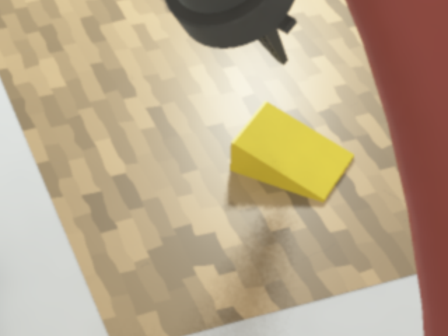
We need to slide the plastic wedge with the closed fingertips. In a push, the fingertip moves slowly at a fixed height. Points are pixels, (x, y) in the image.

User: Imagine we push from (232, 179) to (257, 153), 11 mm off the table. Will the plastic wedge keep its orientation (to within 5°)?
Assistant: No
